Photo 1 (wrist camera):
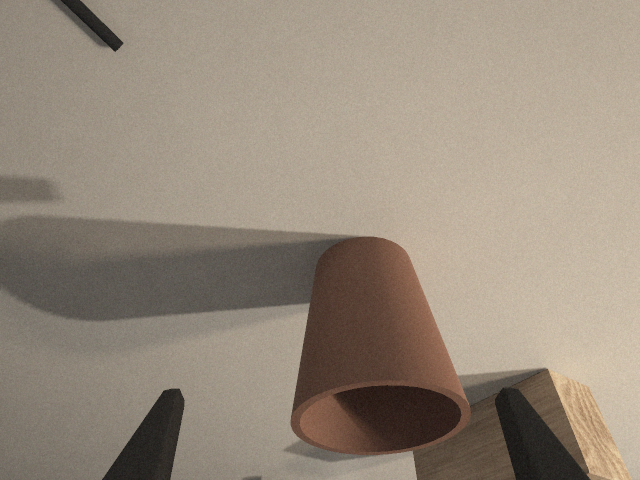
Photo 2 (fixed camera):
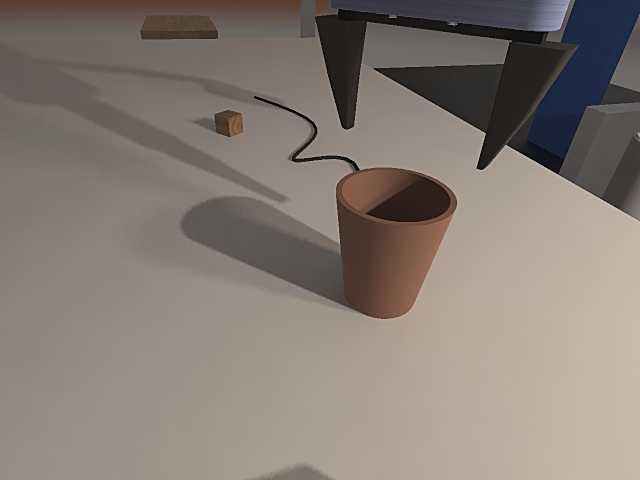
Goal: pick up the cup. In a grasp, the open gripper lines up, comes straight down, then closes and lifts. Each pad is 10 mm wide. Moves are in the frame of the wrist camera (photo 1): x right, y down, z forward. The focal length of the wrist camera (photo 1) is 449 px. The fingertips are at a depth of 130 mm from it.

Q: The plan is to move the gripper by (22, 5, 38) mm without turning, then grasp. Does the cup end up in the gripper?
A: Yes.
